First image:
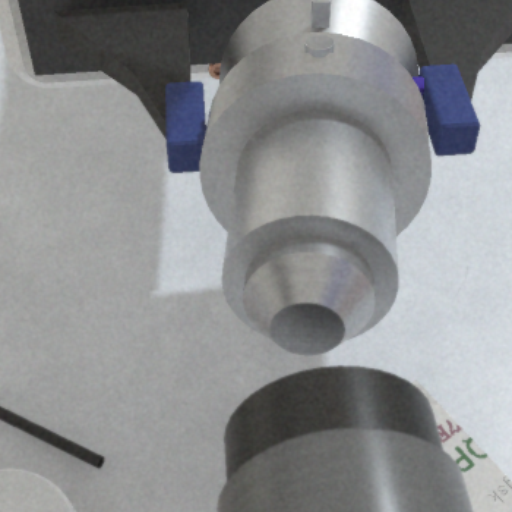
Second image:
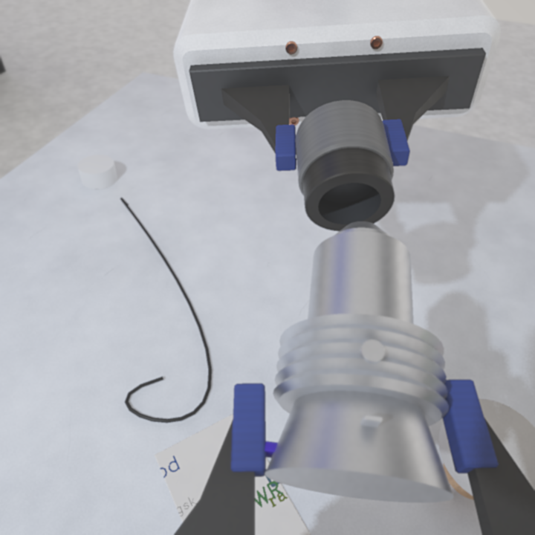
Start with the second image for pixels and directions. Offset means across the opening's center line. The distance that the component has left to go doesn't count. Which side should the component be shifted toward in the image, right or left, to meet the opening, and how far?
Left, 2.4 mm

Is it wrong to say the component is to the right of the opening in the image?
No

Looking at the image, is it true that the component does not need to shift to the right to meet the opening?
Yes

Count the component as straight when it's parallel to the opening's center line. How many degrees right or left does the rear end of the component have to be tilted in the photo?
8° right.

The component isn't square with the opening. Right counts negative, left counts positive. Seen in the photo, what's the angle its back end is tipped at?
8°

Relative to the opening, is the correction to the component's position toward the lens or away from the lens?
Away from the lens

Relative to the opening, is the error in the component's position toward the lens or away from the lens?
Toward the lens
